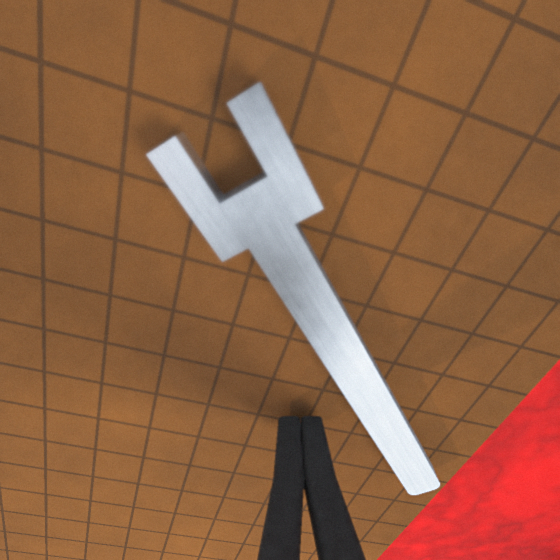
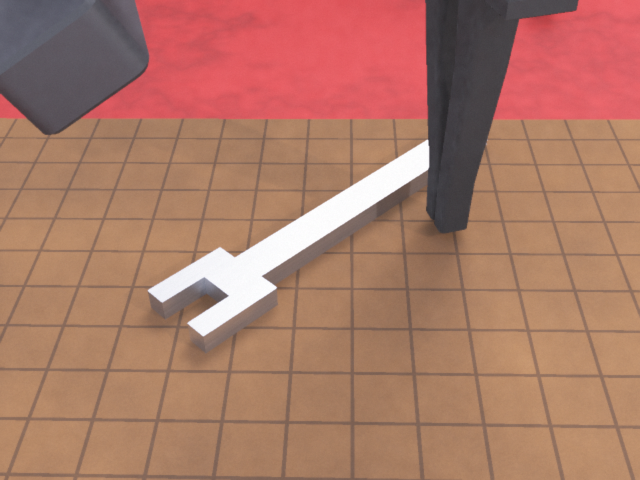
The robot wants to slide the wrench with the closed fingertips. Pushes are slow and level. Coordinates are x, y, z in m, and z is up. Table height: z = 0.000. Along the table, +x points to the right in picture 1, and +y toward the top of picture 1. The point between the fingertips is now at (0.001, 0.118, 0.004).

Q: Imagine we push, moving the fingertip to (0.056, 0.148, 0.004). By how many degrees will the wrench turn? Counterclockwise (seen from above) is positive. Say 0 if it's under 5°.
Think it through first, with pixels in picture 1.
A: The push goes from (299, 426) to (455, 367).
In picture 1, it goes mostly right.
The center of mass is at (337, 340).
The push's line passes below the center of mass.
Pushing right, below the center of mass, turns it counterclockwise.
Answer: 31

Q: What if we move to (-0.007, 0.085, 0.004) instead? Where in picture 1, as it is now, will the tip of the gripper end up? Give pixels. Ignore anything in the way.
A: (278, 475)

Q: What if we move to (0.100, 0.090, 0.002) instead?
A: (520, 460)
